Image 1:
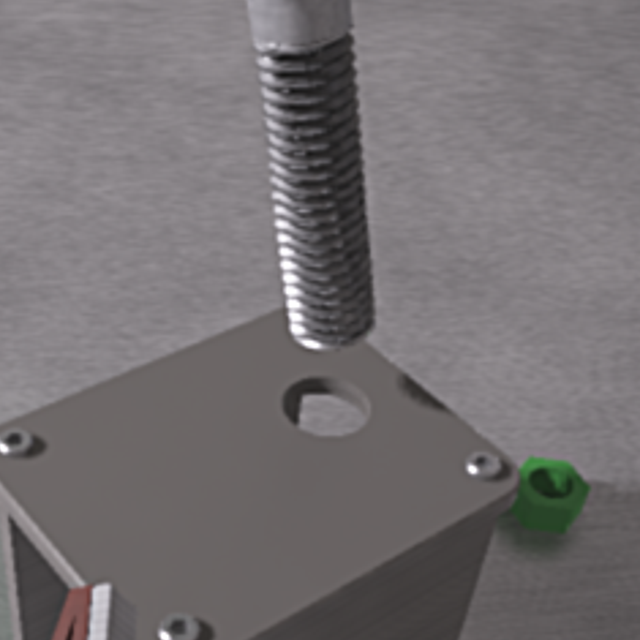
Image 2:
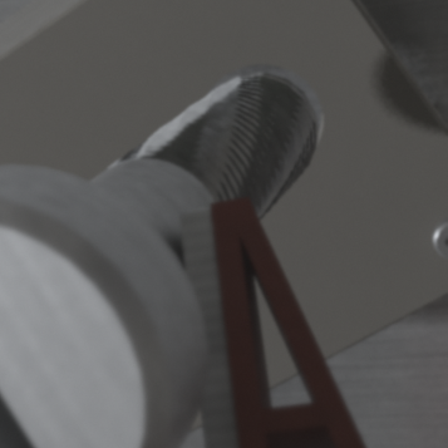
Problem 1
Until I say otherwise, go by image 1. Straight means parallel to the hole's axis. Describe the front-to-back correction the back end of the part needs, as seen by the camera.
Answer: Leaning toward the camera

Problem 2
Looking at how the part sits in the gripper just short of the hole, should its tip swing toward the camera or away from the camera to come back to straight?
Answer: Its tip should swing 4° away from the camera.

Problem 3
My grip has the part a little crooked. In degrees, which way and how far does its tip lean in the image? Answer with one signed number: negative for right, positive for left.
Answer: -12°

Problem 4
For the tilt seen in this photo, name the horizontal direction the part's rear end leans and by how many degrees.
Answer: Left, 12°

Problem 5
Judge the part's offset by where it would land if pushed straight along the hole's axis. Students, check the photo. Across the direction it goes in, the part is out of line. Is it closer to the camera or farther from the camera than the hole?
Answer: Farther

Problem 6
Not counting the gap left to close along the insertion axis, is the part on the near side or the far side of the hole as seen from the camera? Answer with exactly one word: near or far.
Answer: far

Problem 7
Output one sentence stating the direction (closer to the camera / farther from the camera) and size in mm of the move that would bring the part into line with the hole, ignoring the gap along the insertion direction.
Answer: Move it 2.7 mm closer to the camera.
